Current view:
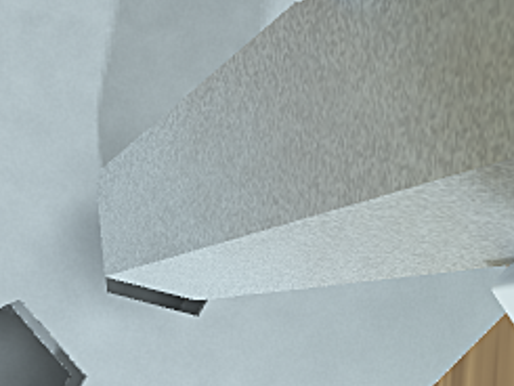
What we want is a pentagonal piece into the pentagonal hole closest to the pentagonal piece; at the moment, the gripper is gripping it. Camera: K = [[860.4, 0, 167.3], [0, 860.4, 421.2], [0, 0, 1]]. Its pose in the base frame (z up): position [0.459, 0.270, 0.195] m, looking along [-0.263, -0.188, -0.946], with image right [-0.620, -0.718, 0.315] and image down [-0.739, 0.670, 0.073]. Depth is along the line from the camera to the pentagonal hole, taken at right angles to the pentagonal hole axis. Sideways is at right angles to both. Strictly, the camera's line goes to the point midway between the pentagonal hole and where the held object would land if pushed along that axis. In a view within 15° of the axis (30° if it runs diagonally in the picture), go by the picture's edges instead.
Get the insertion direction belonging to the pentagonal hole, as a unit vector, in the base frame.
[0.00, 0.00, -1.00]
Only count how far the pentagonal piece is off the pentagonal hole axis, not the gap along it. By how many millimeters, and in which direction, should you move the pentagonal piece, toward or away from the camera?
3 mm away from the camera
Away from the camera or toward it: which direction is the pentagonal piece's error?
Toward the camera.
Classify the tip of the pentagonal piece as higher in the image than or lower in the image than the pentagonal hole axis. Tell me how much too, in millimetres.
Higher, 3 mm
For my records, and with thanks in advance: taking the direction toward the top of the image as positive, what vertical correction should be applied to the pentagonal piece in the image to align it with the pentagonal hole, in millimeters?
-3 mm
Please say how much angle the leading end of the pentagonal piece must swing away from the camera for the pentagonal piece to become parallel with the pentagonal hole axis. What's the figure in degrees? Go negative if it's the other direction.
-2
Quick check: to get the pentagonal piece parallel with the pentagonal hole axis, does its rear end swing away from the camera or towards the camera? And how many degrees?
Away, 2°
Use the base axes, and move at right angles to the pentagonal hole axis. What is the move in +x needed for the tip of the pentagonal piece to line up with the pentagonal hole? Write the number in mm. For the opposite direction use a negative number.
-4
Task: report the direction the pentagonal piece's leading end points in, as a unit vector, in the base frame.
[0.00, -0.04, -1.00]
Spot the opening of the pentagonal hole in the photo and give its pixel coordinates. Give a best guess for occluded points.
(168, 238)
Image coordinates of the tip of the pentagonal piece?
(166, 222)
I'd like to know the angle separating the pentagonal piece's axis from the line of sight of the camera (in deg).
18°
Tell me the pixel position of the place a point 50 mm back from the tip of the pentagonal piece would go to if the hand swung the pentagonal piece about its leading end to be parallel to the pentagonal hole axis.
(284, 166)
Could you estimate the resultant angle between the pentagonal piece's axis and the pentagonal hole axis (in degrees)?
2°
